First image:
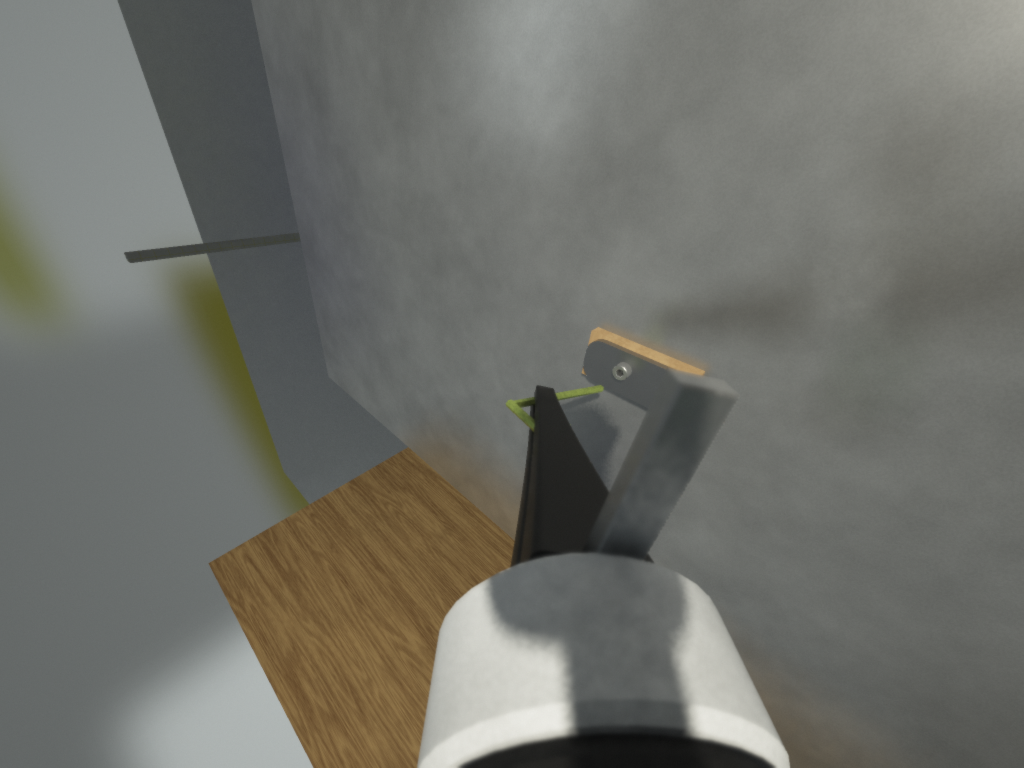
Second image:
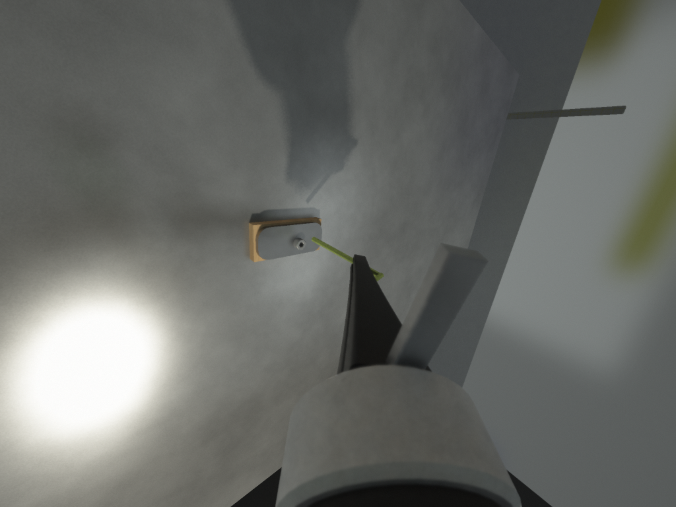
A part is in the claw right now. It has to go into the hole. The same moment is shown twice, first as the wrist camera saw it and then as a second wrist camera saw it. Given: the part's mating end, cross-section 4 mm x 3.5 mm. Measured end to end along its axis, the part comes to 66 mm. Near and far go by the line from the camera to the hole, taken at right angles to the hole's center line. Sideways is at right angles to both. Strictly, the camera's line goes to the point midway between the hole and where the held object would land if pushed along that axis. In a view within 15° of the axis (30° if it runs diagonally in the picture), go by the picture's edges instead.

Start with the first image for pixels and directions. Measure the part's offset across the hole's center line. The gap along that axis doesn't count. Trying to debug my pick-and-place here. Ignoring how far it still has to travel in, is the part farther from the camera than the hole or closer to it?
Farther
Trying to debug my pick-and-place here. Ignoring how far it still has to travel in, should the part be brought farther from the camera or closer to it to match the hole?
Closer
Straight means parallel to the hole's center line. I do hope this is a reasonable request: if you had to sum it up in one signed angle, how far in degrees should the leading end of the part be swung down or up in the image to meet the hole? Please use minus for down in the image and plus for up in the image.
+17°
